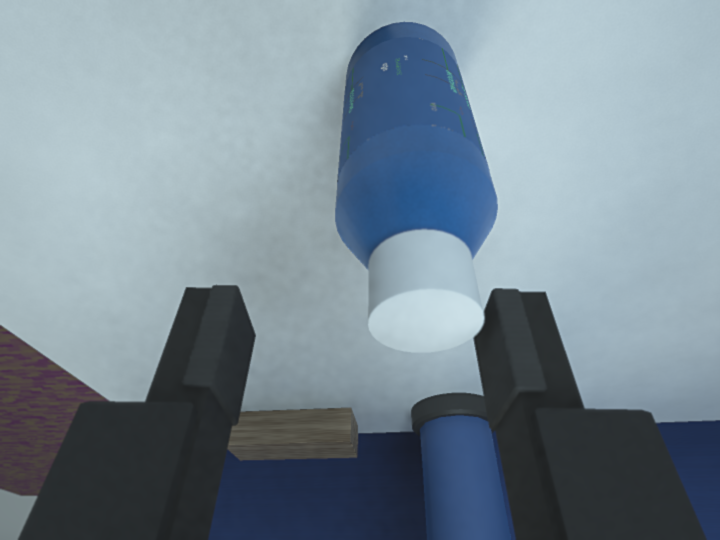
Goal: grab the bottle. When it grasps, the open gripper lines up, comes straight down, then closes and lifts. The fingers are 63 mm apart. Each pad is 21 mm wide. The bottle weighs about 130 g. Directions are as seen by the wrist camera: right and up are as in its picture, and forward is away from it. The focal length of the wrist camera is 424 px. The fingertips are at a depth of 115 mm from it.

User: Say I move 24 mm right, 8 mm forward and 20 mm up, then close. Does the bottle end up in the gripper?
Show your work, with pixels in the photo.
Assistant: Open fingertips: (340, 239) and (557, 241)
Their height above the table: 95 mm
Way in: clear.
The fingers overlap it by 29 mm from their tips.
Width at the pads: 37 mm
Once gripped, the pads press on it about 30° from head-on.
Weight: about 130 g
Center of mass: (408, 154), 1 mm horizontally from the middle of where it's gripped
The pads can hold that.
Answer: Yes
